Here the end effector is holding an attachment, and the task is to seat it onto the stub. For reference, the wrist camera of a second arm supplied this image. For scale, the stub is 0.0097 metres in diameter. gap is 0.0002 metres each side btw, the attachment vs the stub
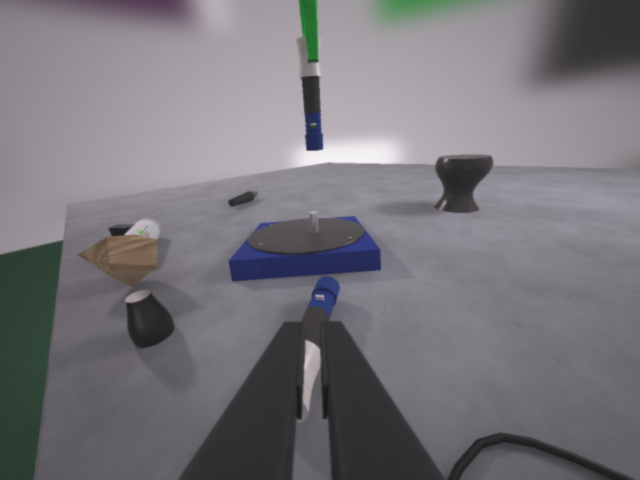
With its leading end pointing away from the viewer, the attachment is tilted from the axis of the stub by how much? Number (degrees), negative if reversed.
9.8

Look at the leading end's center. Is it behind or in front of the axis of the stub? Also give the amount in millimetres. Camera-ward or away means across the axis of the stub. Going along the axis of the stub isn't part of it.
Unclear from this view: probably between 8.0 mm in front and 15.0 mm behind. I'd look again from closer, or from another side.

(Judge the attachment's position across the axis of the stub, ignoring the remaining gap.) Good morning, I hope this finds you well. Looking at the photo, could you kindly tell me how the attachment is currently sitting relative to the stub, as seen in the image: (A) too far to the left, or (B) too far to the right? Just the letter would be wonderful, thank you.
B

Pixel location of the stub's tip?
(313, 212)

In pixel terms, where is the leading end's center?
(314, 149)

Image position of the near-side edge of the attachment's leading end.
(315, 151)

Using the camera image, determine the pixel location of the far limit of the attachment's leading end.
(314, 148)

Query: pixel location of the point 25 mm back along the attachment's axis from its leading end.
(313, 124)

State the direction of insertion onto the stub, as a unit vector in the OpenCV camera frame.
[0.07, 0.95, 0.32]

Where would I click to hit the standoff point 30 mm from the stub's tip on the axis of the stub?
(311, 186)

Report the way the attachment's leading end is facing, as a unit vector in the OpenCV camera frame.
[0.06, 0.88, 0.48]

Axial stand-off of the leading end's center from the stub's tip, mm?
67.7 mm

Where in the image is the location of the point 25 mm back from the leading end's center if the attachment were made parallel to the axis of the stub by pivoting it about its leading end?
(313, 124)

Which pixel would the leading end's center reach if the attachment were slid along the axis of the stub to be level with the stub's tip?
(319, 211)
